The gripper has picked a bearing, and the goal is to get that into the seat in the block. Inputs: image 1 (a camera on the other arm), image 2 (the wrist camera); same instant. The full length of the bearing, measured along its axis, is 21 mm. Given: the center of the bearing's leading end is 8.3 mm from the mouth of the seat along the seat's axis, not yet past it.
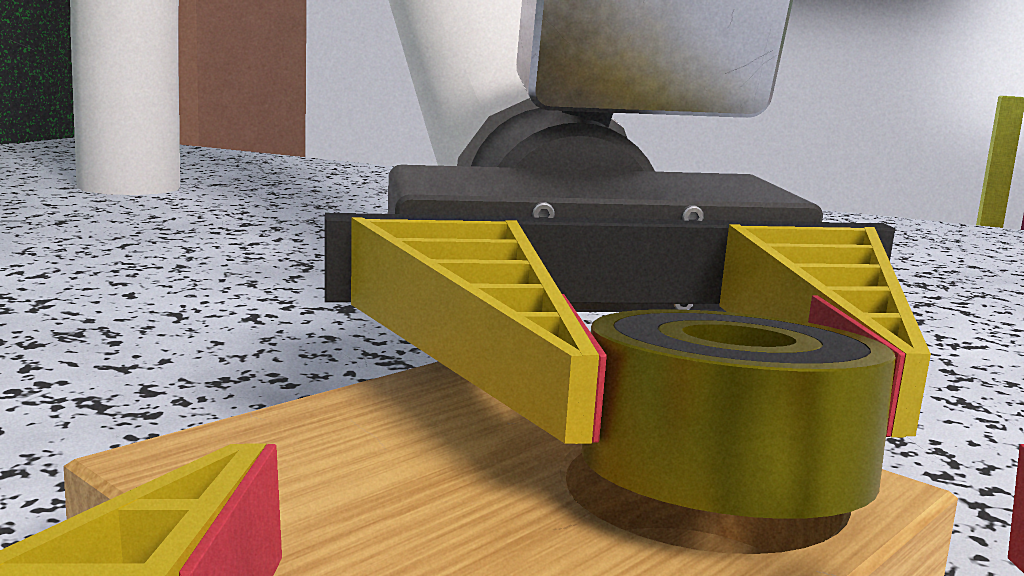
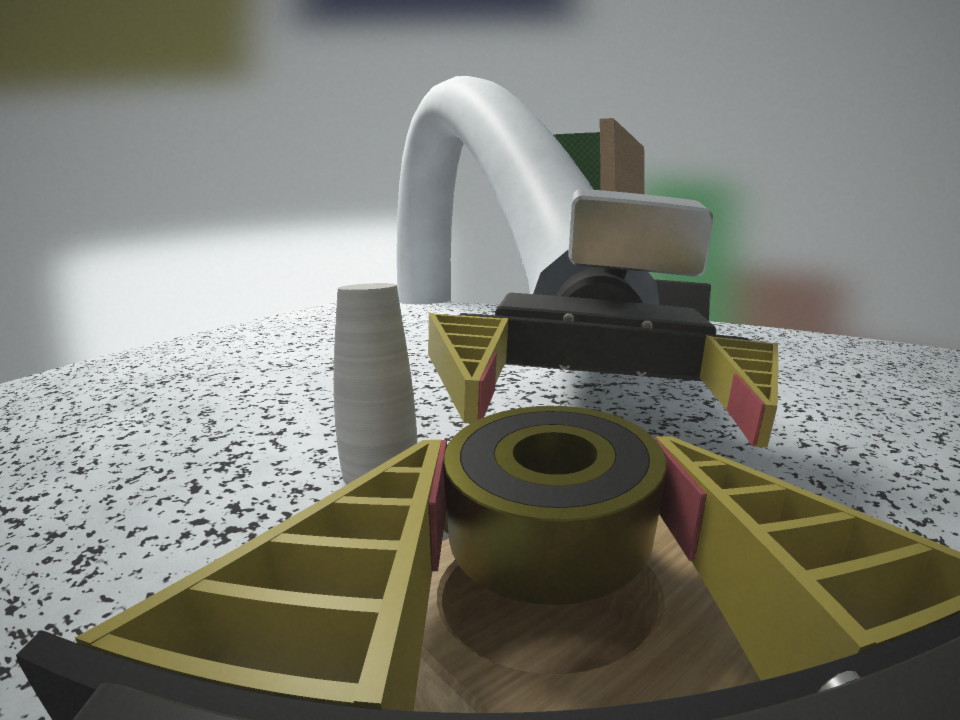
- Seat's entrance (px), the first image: (702, 482)
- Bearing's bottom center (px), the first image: (726, 463)
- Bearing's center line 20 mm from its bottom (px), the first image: (738, 338)
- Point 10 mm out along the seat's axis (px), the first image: (708, 426)
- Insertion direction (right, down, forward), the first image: [-0.06, 0.97, 0.24]
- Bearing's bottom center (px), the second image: (551, 531)
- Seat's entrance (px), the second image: (551, 590)
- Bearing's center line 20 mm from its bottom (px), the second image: (555, 454)
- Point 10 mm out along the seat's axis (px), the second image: (554, 553)
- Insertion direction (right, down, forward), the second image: [0.01, 0.97, 0.24]
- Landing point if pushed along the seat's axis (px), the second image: (549, 560)
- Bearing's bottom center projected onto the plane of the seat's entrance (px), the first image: (720, 512)
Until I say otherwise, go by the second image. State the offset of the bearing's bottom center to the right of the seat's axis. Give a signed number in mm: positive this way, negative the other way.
-0.8
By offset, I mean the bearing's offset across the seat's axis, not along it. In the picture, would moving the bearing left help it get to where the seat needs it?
No
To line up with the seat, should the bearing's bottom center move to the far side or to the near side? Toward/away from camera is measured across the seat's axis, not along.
Near side
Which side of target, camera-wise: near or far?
Far.
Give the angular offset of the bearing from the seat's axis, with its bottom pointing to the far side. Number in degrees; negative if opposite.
6
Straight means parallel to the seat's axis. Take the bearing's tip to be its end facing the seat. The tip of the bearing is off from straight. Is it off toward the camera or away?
away
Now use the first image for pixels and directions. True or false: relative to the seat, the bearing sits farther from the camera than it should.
False
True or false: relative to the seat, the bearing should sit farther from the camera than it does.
True
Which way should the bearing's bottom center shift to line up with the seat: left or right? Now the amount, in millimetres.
Left, 3.4 mm
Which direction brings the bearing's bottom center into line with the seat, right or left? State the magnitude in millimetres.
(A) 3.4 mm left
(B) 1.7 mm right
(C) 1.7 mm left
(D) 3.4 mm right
A
